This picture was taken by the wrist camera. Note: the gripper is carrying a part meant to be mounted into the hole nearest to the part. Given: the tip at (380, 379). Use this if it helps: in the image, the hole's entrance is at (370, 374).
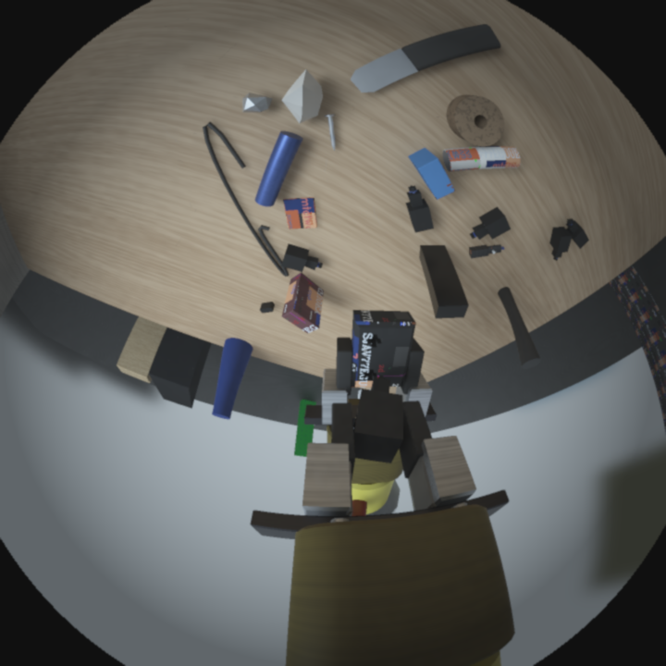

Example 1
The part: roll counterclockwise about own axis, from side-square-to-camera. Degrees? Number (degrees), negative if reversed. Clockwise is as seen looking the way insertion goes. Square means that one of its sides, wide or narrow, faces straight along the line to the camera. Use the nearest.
-8
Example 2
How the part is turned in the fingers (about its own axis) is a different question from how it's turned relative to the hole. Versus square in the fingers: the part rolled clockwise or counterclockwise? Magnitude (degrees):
clockwise, 3 degrees
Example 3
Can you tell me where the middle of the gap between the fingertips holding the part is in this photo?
(374, 416)
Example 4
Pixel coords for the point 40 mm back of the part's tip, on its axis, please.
(375, 439)
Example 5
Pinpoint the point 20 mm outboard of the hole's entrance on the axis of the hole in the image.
(375, 400)
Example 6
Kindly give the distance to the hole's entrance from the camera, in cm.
13.2 cm
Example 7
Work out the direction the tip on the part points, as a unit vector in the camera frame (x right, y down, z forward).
[0.21, -0.52, 0.83]
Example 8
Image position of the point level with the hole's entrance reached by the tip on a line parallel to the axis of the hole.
(379, 376)
